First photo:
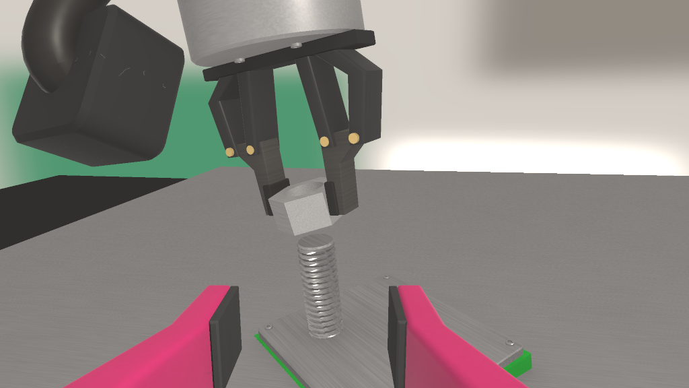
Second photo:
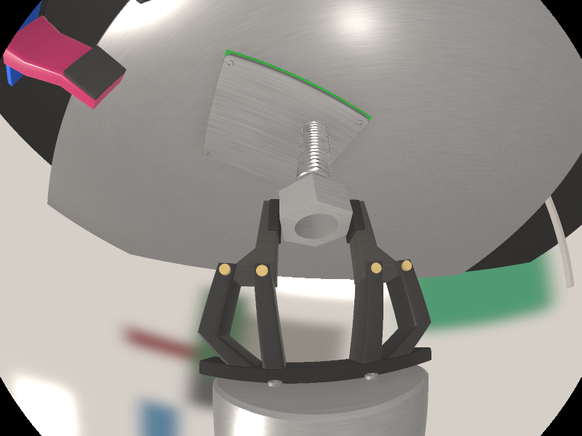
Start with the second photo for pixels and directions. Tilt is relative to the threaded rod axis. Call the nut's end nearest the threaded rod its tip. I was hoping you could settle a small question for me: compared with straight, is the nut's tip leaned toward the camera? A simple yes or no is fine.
No

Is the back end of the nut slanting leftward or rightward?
It slants rightward.

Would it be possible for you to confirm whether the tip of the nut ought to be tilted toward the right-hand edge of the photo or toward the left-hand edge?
It ought to be tilted toward the right-hand edge.

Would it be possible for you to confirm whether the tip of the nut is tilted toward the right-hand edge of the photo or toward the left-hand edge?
It is tilted toward the left-hand edge.
